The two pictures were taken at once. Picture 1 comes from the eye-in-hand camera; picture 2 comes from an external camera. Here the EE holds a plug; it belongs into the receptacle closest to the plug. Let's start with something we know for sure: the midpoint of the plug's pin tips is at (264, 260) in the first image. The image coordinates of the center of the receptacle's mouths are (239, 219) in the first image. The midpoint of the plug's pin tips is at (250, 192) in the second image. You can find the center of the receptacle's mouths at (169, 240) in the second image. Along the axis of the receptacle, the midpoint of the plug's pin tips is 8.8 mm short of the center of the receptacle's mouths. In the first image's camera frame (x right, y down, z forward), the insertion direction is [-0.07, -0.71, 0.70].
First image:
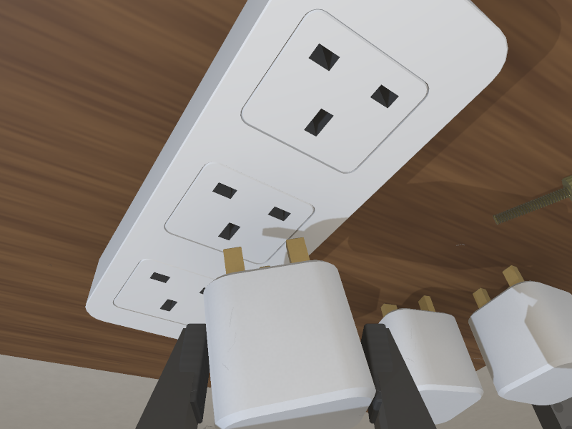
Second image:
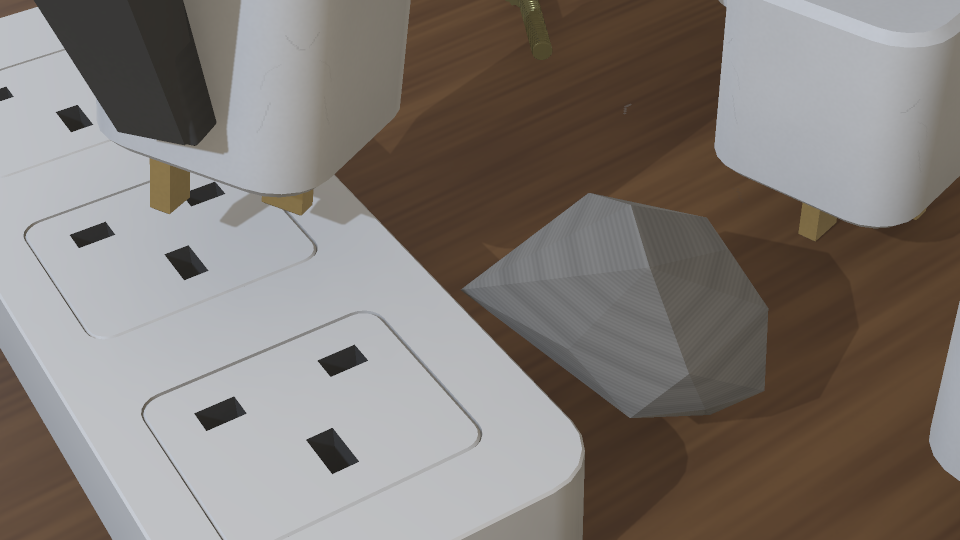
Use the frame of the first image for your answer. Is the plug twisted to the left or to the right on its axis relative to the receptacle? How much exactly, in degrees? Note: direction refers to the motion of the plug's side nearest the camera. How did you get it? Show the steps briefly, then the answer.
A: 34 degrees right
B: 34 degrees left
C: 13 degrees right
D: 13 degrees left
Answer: Across its leading end, its midline runs from (225, 266) to (301, 254)
Matched to the receptacle, that would run from (230, 253) to (294, 266)
So it's rolled about 34° to the left
Answer: B
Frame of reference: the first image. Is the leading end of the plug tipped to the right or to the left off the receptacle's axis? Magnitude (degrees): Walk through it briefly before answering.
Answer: Leading end at (264, 260)
50 mm back along its center line: (291, 400)
If it were straight, that would be at (270, 396)
The difference has a component of 21.9 px to the right
At about 3.42 px/mm, that's 21.9 / 3.42 = 6.4 mm
Its rear end leans asin(6.4 / 50) = 7° that way, so its leading end points to the left
Answer: left, 7 degrees
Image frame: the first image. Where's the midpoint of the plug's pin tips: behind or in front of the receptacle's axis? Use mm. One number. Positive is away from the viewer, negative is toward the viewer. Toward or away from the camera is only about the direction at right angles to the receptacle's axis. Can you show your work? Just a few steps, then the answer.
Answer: The first image: leading end at (264, 260), receptacle at (239, 219)
The second image: leading end at (250, 192), receptacle at (169, 240)
Let g be the gap along the axis, d the offset away from the first image's camera, and s the offset to the right in the first image
s ≈ 8.8 mm
In the first image it looks 15.0 mm out along the axis: 0.72 g + 0.7 d - 0.03 s = 15.0
In the second image it looks 5.8 mm out along the axis: 0.79 g - 0.4 d + 0.45 s = 5.8
Solving: g = 8.8 mm, d = 12.8 mm
Answer: +12.8
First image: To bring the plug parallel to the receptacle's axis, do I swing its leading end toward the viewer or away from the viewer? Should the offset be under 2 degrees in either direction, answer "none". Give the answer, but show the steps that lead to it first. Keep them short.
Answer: If it were straight, the plug would be seen about 51° from end-on
It's seen about 57° from end-on
Its rear end leans 57 - 51 = 6° away from the viewer, so its leading end points toward the viewer
Answer: away
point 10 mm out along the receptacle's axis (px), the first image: (239, 240)
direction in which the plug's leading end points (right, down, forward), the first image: [-0.19, -0.76, 0.62]
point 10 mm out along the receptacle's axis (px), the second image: (160, 196)
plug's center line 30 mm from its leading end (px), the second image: (255, 41)
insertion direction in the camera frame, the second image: [0.02, 0.77, 0.64]
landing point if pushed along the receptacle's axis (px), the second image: (255, 231)
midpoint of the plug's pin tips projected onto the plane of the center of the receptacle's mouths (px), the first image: (263, 242)
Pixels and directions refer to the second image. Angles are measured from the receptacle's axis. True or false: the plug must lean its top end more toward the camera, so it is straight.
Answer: True
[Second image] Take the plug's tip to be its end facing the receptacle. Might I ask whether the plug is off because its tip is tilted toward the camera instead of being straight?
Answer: Yes
